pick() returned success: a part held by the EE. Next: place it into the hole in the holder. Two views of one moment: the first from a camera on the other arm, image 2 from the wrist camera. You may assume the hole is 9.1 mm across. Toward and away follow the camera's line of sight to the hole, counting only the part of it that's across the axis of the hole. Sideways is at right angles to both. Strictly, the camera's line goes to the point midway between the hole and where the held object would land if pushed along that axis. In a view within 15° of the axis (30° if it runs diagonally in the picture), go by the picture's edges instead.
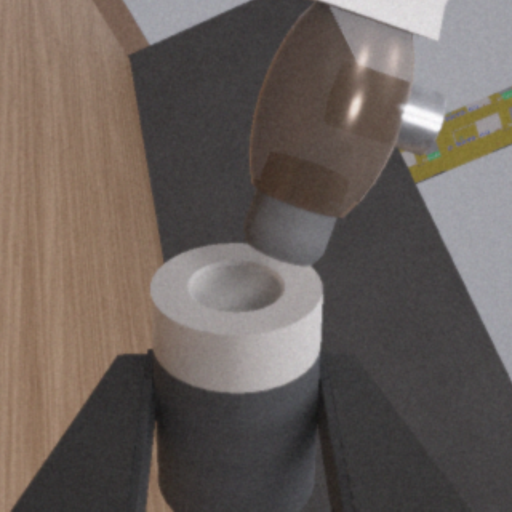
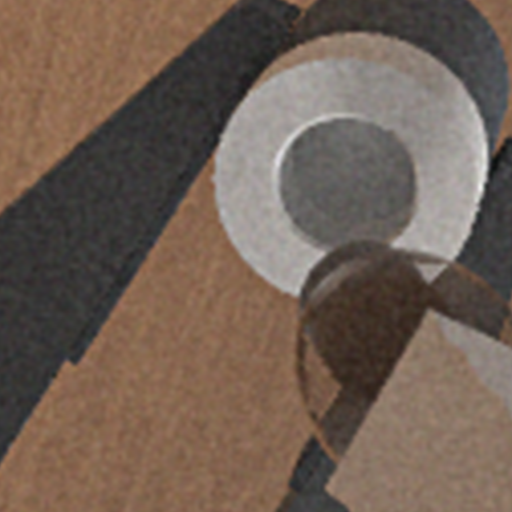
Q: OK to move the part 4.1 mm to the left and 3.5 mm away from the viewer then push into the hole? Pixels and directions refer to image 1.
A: No. Swing the part's tail end 18.5 degrees to the left and 13.8 degrees toward the viewer, pivoting on its tip. Then make that move, and guide it straight in.

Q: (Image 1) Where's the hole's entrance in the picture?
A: [236, 285]

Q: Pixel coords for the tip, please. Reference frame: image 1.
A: [279, 250]

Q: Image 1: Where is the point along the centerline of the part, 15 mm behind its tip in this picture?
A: [333, 101]

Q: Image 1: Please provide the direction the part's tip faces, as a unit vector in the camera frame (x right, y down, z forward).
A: [-0.32, 0.94, 0.14]

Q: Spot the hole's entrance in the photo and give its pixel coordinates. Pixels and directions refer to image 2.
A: [346, 185]

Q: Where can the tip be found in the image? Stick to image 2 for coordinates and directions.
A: [355, 293]

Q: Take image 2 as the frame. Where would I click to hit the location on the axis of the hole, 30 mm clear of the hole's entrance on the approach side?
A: [259, 367]

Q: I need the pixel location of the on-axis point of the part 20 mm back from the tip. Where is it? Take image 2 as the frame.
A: [446, 414]

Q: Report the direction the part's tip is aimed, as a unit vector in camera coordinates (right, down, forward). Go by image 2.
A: [-0.42, -0.23, 0.88]

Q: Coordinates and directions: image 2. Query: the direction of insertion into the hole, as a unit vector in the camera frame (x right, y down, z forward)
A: [-0.03, -0.25, 0.97]

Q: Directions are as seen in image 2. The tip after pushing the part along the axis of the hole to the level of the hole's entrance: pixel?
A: [369, 260]

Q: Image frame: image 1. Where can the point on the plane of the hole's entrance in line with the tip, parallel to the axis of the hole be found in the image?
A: [277, 305]
